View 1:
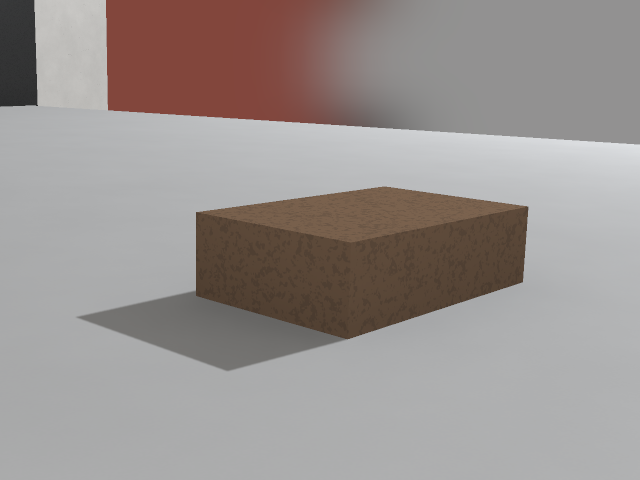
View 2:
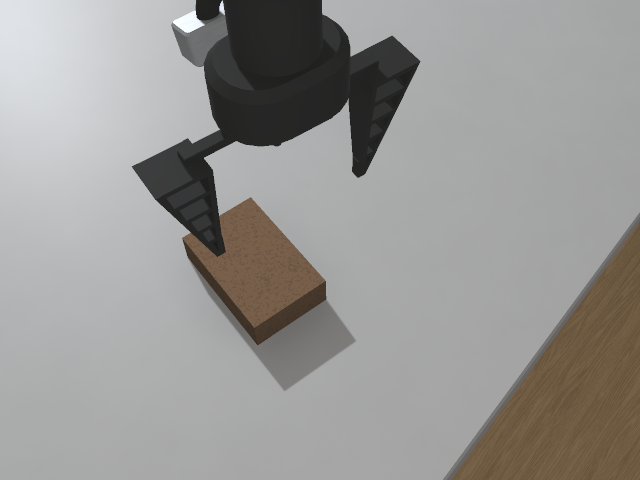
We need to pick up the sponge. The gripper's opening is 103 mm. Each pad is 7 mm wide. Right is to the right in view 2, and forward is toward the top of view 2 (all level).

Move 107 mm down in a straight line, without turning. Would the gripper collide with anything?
No.
